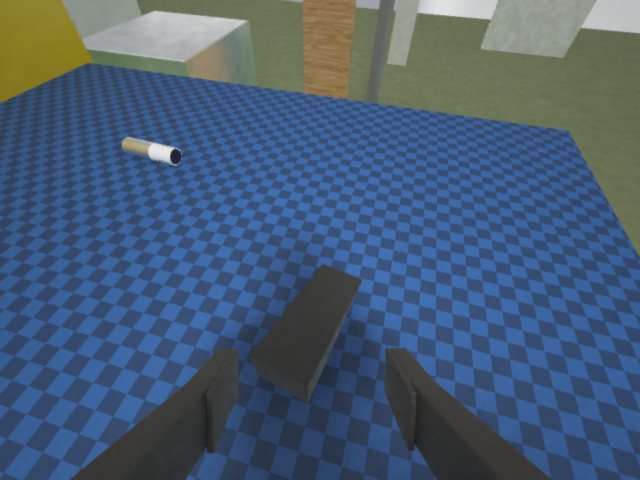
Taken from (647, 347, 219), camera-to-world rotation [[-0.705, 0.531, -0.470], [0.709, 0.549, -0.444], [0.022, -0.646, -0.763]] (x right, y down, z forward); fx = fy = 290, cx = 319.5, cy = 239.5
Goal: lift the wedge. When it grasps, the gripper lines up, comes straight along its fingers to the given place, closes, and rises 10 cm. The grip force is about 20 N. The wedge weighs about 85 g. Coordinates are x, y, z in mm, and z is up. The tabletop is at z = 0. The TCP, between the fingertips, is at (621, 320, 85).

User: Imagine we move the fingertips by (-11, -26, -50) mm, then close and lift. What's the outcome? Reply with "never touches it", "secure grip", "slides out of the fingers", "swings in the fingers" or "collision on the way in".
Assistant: secure grip

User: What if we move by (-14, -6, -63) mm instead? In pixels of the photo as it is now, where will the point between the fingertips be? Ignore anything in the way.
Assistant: (321, 376)

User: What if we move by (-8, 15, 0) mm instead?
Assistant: (349, 382)

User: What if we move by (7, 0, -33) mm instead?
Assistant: (301, 400)
